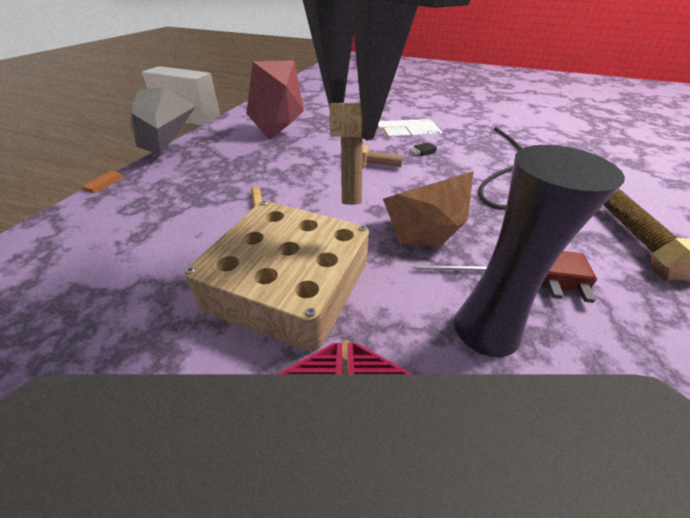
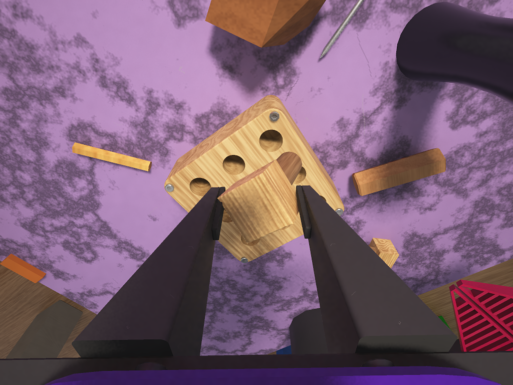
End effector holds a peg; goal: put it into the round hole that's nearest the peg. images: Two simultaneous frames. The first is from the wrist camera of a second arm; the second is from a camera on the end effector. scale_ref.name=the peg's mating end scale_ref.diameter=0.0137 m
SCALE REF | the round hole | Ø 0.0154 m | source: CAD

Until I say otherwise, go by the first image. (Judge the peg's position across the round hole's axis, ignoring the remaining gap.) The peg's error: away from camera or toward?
Toward the camera.

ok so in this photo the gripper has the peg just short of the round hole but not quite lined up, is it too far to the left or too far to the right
too far to the right

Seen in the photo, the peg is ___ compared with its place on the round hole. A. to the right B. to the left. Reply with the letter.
A

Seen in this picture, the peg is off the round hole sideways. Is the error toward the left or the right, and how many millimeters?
Toward the right, 5.1 mm

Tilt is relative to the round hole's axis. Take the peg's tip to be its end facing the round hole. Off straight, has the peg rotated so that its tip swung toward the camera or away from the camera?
Toward the camera
